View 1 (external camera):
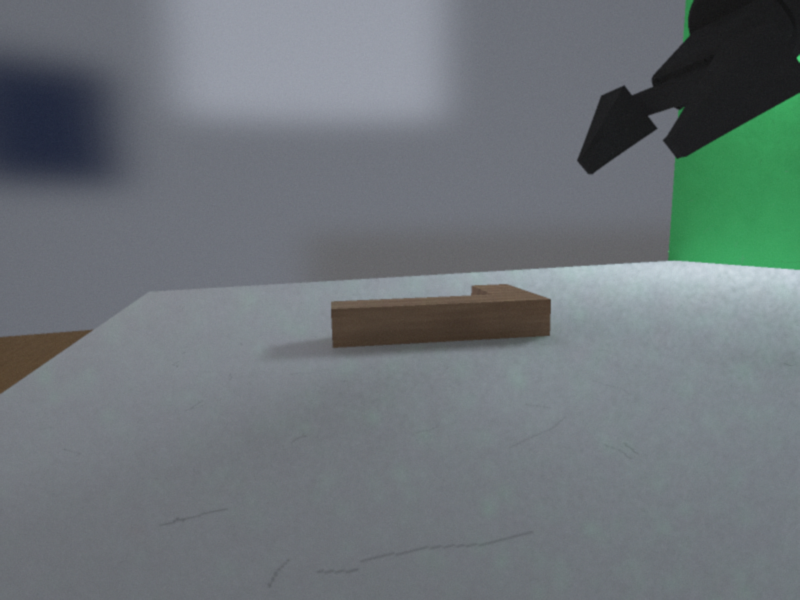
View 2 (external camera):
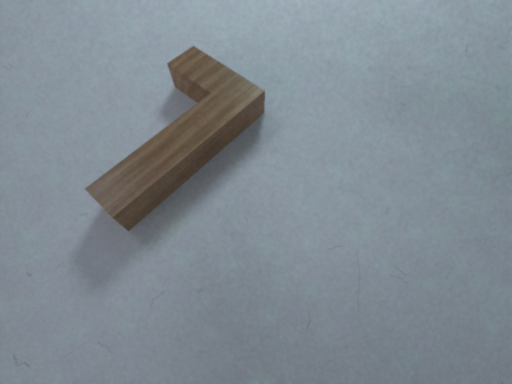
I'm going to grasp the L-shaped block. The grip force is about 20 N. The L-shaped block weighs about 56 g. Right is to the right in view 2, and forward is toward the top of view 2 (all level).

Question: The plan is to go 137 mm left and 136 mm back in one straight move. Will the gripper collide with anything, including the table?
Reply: No
